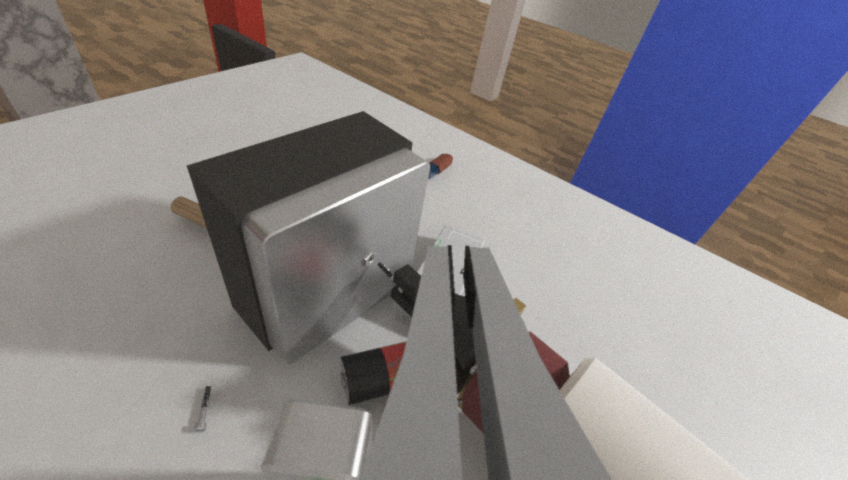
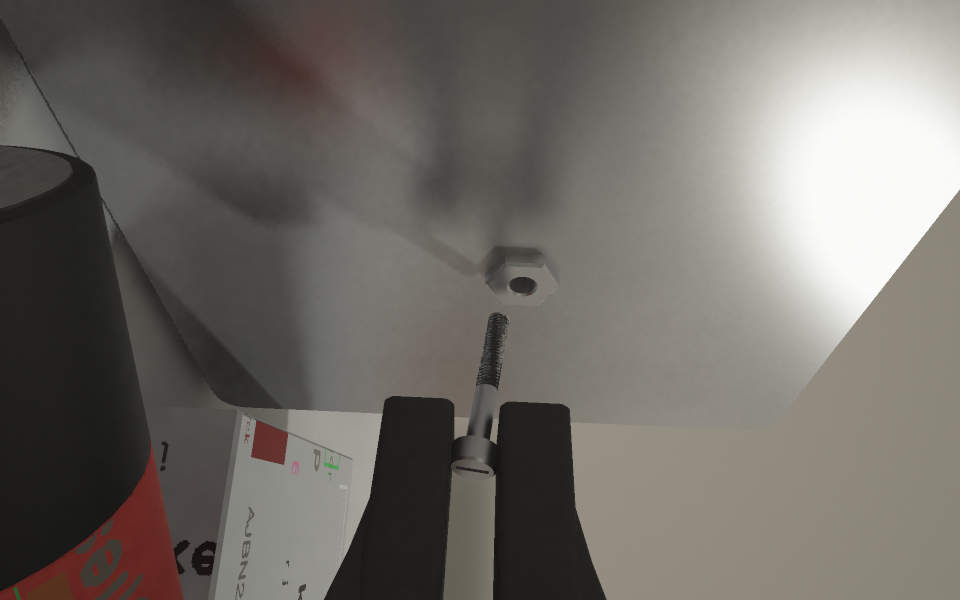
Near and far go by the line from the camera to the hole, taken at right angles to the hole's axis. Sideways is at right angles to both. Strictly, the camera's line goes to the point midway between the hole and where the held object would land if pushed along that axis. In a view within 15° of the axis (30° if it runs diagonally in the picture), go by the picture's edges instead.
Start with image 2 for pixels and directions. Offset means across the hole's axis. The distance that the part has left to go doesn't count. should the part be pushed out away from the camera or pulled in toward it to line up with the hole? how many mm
pulled in toward the camera, 3.4 mm
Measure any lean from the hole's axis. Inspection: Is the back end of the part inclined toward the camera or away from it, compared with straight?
The back end is inclined 1.7° toward the camera.
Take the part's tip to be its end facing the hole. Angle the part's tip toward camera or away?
toward
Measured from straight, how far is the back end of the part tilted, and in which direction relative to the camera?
1.7°, toward the camera
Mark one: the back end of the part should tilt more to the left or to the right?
right
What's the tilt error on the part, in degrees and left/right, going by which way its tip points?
6.8° right
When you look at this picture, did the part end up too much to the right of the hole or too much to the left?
left
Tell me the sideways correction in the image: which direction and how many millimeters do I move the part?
Right, 3.1 mm
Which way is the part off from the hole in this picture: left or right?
left
